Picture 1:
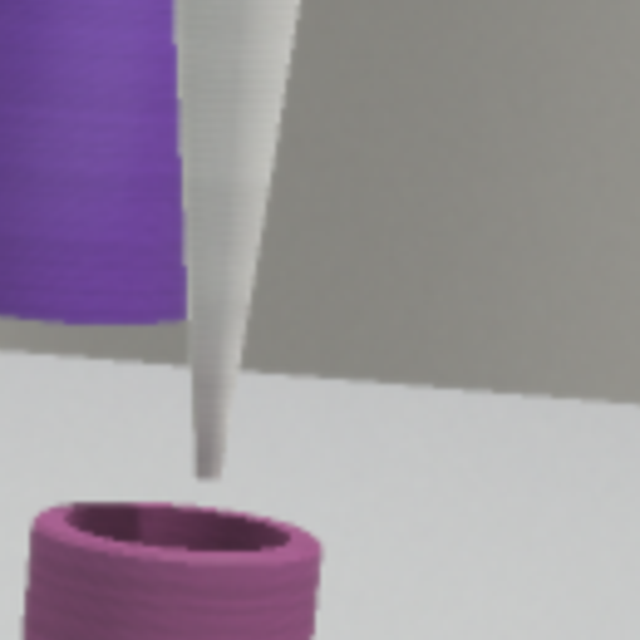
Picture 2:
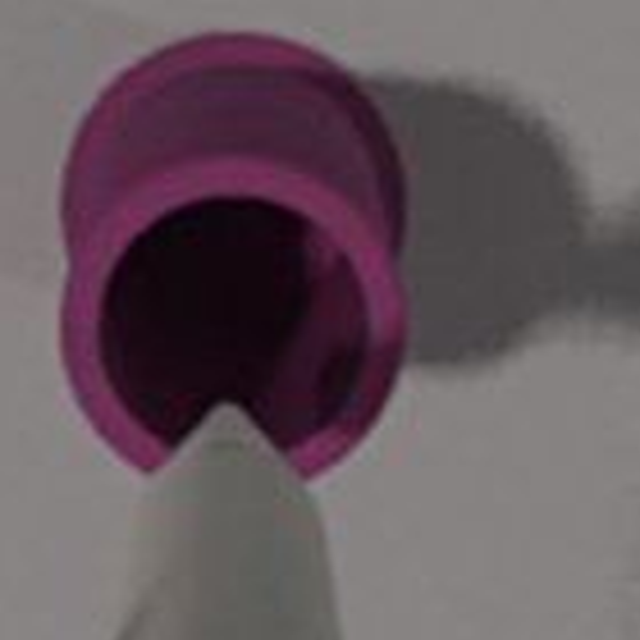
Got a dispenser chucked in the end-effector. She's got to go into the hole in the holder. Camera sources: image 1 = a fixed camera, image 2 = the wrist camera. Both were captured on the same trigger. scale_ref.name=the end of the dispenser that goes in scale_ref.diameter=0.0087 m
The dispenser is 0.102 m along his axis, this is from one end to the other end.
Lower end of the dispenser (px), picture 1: (208, 477)
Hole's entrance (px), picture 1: (176, 527)
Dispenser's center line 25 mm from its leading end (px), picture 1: (229, 113)
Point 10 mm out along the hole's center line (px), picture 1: (190, 381)
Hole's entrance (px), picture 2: (233, 328)
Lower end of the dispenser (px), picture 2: (227, 420)
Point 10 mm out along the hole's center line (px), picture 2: (233, 372)
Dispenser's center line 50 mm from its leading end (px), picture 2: (224, 618)
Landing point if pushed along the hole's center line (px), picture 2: (227, 406)
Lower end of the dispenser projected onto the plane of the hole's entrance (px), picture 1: (204, 519)
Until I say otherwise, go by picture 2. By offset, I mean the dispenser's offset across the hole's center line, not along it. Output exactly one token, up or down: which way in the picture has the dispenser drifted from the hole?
down
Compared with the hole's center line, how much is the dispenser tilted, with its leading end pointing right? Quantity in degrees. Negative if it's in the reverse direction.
0.0
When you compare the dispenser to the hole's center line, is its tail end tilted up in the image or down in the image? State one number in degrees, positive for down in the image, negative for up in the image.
-6.0
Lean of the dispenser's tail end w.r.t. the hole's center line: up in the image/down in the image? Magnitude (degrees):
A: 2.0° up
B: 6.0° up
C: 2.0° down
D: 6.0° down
B
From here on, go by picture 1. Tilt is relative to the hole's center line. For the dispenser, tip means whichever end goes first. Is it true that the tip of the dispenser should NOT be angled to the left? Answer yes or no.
no
